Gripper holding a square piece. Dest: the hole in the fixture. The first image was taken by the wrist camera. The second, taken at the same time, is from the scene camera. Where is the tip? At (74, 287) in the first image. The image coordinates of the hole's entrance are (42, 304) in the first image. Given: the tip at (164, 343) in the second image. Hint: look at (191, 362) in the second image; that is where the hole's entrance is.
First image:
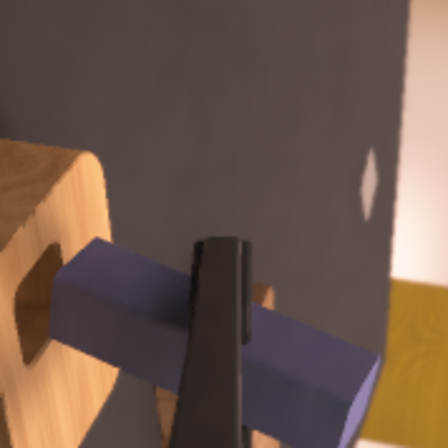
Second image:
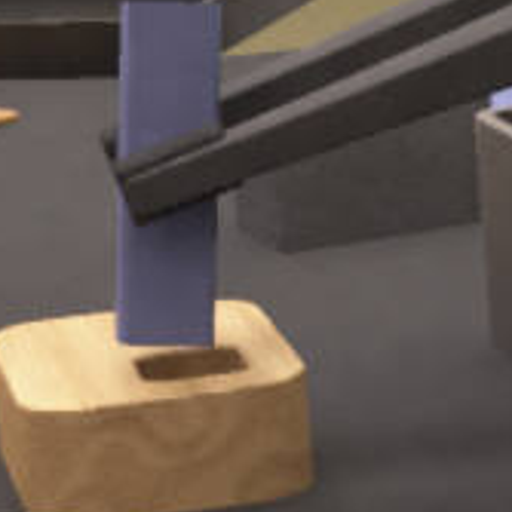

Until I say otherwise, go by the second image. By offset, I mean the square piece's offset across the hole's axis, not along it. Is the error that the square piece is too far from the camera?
No

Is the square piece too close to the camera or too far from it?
Too close

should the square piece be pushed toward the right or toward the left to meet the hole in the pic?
toward the right

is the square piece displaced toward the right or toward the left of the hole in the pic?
toward the left

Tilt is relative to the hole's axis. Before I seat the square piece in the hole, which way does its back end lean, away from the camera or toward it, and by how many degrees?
Away from the camera, by 11 degrees.

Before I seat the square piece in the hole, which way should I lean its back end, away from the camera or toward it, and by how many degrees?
Toward the camera, by 11 degrees.

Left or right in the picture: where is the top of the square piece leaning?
Right

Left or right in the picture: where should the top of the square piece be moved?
Left

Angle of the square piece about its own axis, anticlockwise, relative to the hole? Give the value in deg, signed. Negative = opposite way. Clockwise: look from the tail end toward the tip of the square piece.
-4

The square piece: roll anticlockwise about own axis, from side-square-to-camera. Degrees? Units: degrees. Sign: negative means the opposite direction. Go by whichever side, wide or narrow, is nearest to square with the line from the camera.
5
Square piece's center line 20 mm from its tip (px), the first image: (199, 341)
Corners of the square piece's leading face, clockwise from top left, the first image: (53, 275), (99, 232), (93, 297), (48, 342)
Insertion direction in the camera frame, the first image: [-0.96, -0.15, 0.24]
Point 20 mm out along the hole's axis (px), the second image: (177, 212)
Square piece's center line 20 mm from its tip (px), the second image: (167, 187)
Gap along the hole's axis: 3.4 mm
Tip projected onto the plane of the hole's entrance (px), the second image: (166, 368)
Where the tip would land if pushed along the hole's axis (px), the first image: (52, 283)
